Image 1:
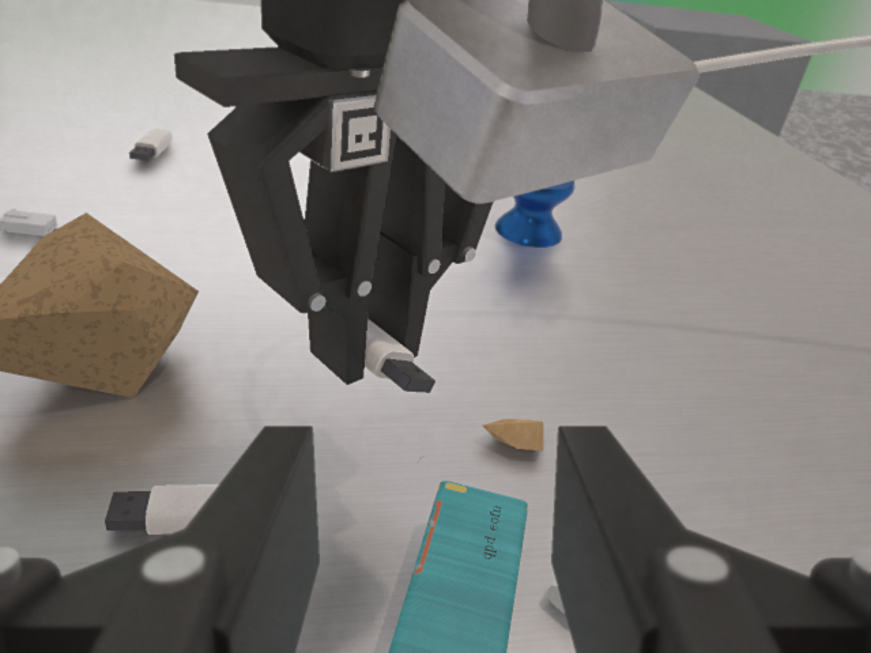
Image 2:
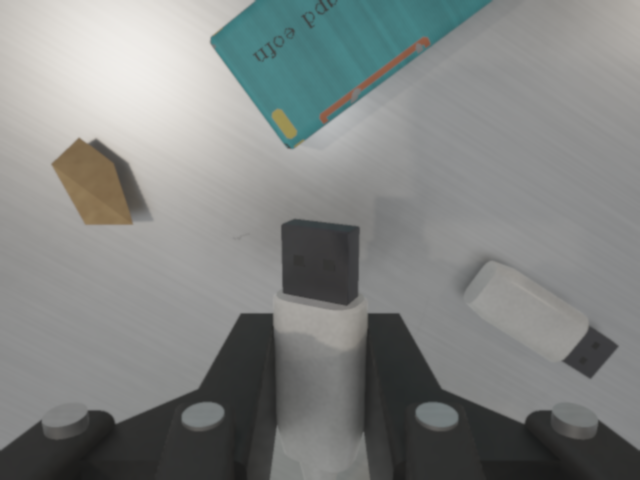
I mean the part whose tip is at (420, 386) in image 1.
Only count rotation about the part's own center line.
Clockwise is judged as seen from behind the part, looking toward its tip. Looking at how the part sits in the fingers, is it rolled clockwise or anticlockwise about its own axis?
Anticlockwise
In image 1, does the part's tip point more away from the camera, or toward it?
Toward
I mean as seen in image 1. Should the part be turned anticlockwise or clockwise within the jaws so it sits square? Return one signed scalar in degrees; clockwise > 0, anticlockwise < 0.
-27
